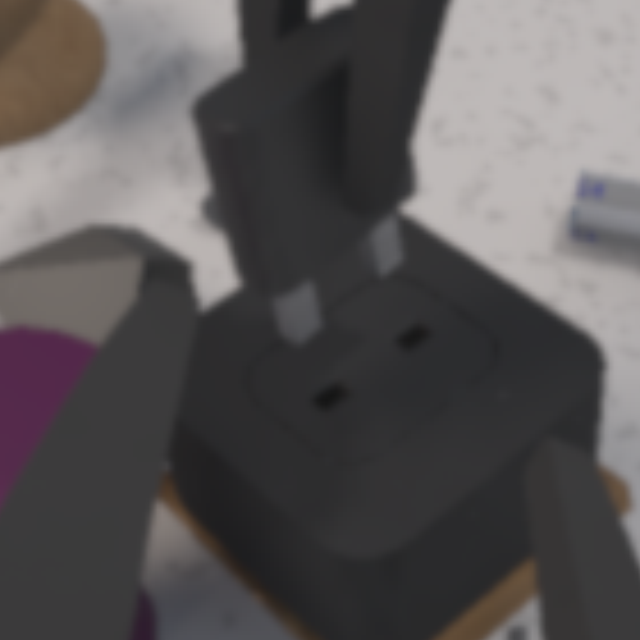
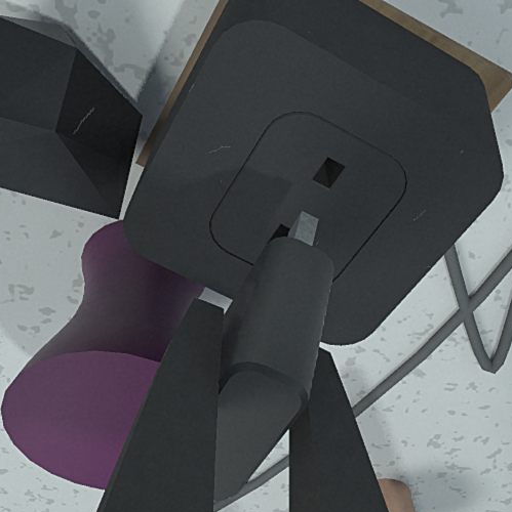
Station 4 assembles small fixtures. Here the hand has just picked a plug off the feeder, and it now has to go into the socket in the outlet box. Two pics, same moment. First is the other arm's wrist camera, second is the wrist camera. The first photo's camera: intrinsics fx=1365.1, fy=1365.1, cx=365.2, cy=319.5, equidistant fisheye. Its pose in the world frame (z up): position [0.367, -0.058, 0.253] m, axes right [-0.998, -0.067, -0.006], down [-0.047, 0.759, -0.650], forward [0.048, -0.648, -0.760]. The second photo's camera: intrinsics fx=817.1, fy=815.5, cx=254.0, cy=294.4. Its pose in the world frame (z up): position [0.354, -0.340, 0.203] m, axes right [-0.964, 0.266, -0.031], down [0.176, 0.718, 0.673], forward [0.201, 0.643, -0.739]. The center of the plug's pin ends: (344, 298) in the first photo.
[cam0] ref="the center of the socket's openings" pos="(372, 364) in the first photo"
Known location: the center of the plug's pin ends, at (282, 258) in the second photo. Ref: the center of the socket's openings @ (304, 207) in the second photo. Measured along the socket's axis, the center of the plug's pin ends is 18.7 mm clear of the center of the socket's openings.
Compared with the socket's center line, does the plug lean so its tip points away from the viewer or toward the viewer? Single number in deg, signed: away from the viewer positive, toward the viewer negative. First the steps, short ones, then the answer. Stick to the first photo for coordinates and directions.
Tip at (344, 298)
50 mm back along its center line: (296, 78)
If it were straight, that would be at (319, 81)
The difference has a component of 5.7 px away from the viewer
At about 3.5 px/mm, that's 5.7 / 3.5 = 1.6 mm
Its tail end leans asin(1.6 / 50) = 2° that way, so its tip points toward the viewer
So: -2
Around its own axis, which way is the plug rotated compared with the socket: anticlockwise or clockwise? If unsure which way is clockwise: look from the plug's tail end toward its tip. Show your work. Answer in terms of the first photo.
Across its tip, its midline runs from (290, 342) to (395, 257)
Matched to the socket, that would run from (287, 340) to (398, 259)
So it's rolled about 4° anticlockwise
So: Anticlockwise
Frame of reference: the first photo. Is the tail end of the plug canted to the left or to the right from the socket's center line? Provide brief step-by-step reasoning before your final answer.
Tip at (344, 298)
50 mm back along its center line: (296, 78)
If it were straight, that would be at (319, 81)
The difference has a component of 22.2 px to the left
At about 6.12 px/mm, that's 22.2 / 6.12 = 3.6 mm
Its tail end leans asin(3.6 / 50) = 4° that way, so its tip points to the right
So: Left
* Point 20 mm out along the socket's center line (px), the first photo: (364, 291)
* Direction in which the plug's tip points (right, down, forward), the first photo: [0.14, 0.71, 0.69]
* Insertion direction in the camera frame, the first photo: [0.07, 0.70, 0.71]
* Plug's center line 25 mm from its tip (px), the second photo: (261, 332)
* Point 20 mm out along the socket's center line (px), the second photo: (298, 257)
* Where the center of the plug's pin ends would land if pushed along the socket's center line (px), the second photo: (289, 212)
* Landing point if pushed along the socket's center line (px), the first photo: (352, 366)
